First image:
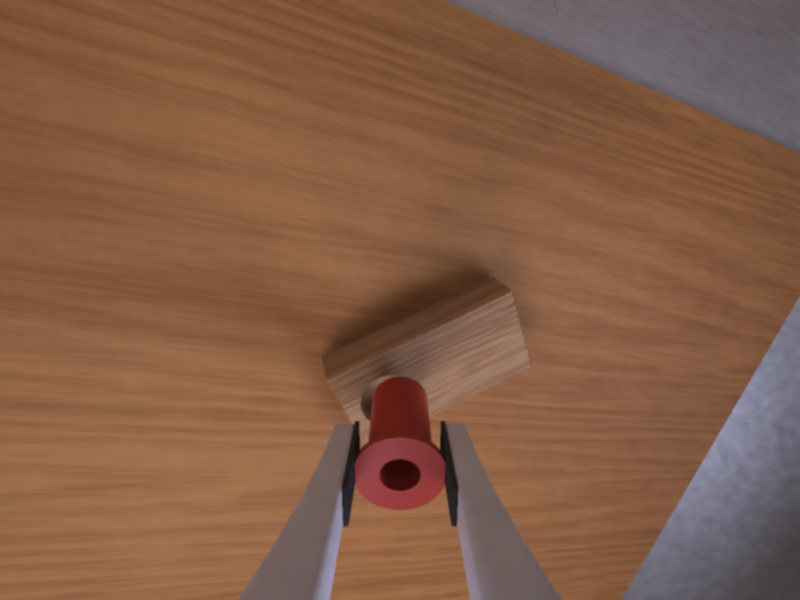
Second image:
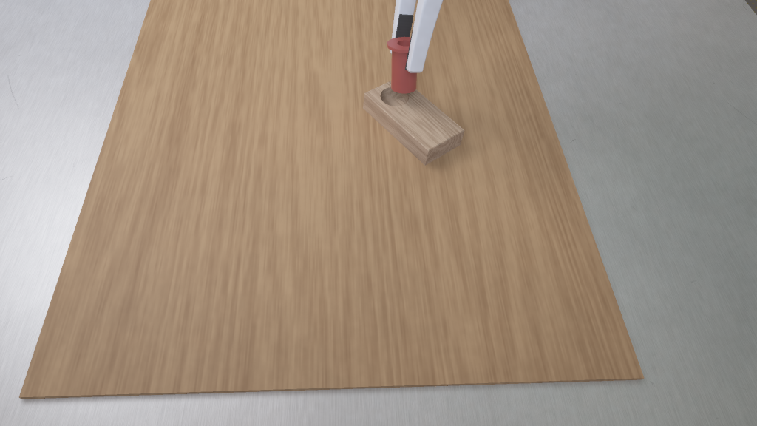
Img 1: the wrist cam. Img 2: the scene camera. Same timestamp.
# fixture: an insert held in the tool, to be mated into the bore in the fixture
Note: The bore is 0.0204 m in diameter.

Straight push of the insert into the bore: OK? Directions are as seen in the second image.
Not yet. Tilt the insert's tail end 7° to the right and 14° nearer to the camera, pivoting on its tip. Move the insert 5.5 mm to the left and 1.2 mm nearer to the camera. Then slide it straight in.
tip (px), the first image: [400, 400]
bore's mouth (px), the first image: [389, 400]
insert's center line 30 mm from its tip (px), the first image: [400, 469]
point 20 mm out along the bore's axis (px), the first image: [406, 438]
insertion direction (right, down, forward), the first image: [-0.27, -0.37, 0.89]
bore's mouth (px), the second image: [394, 96]
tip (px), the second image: [403, 87]
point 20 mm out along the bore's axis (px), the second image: [397, 74]
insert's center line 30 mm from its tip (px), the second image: [405, 46]
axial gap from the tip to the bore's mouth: 8.1 mm
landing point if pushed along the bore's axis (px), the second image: [402, 96]
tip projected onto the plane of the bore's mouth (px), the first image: [393, 386]
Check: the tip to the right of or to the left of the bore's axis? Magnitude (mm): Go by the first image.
right, 3.1 mm
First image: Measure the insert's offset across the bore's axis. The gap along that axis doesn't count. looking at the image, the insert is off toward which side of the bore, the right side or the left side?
the right side
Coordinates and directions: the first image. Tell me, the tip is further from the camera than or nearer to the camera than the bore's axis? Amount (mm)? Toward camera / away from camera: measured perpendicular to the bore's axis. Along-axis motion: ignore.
nearer, 4.6 mm
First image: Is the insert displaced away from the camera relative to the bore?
No
